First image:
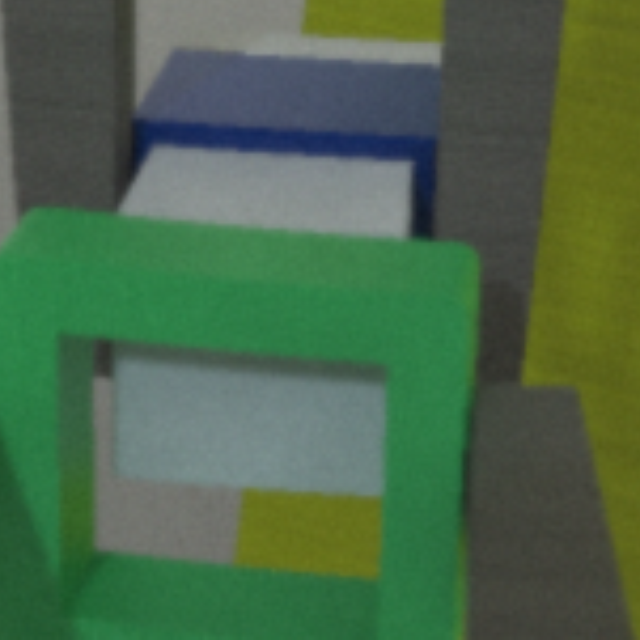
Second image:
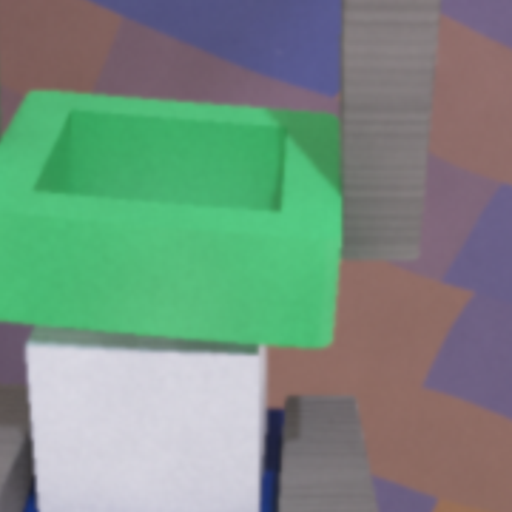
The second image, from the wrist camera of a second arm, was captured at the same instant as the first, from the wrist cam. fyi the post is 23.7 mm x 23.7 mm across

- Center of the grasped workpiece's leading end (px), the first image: (244, 433)
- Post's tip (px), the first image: (254, 361)
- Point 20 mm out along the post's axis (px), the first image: (227, 455)
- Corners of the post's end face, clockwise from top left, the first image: (114, 217), (403, 236), (392, 496), (112, 476)
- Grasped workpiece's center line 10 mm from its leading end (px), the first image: (223, 483)
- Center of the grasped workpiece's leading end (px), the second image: (163, 259)
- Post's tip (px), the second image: (153, 298)
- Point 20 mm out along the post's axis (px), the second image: (149, 129)
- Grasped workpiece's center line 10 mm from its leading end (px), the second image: (167, 178)
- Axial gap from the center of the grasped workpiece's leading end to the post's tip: 2 mm
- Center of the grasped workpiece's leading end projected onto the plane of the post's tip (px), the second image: (163, 274)
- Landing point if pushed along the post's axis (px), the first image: (247, 424)
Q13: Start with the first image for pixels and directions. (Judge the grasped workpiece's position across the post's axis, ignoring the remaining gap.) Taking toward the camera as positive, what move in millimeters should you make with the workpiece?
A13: 6 mm
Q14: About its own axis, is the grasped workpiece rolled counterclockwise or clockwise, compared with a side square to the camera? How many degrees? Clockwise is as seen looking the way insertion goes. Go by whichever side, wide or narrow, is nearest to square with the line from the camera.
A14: Counterclockwise, 19°
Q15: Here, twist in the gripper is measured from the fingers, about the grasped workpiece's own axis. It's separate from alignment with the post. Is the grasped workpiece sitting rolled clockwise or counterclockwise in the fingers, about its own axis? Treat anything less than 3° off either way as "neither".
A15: neither
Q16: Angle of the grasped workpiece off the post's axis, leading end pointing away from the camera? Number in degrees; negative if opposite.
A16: -2
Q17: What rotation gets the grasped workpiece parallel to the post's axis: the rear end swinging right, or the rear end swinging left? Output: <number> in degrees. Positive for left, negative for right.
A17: -3
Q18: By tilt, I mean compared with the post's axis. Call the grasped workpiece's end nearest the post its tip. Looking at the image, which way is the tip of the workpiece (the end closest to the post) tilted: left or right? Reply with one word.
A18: right
